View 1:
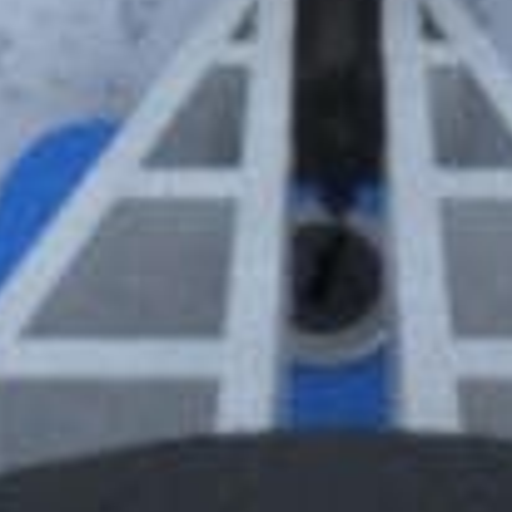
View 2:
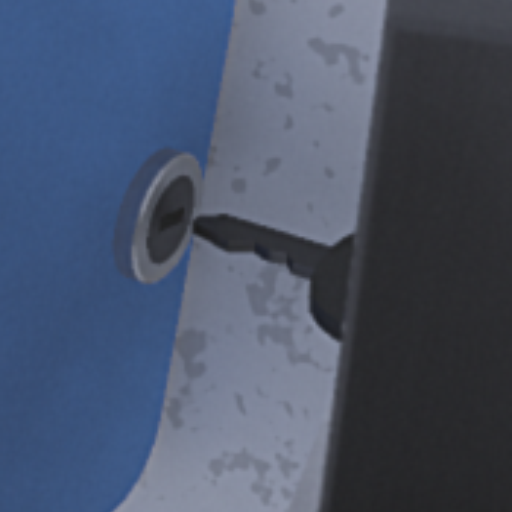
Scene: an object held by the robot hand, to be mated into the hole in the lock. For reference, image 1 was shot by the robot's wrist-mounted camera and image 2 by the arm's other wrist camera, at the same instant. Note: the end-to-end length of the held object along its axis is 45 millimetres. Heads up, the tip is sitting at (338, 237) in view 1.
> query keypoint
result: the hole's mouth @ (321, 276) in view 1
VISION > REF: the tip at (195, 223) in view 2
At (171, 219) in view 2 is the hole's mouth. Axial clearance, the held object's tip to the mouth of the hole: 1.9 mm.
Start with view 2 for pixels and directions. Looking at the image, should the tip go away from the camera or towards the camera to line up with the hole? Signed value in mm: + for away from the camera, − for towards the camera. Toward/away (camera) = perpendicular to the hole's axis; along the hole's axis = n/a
-4

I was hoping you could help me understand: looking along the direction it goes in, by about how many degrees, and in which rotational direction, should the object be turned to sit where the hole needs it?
13.2° clockwise

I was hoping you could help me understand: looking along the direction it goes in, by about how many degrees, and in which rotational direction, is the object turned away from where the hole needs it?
13.2° counterclockwise
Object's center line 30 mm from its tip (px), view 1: (338, 55)
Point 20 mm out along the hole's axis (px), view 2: (310, 263)
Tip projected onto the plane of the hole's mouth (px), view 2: (182, 219)
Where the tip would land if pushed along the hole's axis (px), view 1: (338, 248)

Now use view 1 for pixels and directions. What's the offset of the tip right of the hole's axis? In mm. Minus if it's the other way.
2

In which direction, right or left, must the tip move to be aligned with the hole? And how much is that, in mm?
Left, 2 mm

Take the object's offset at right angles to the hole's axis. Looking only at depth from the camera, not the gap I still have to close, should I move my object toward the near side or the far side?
Toward the near side.

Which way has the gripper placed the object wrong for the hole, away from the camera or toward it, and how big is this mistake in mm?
Away from the camera, 3 mm.
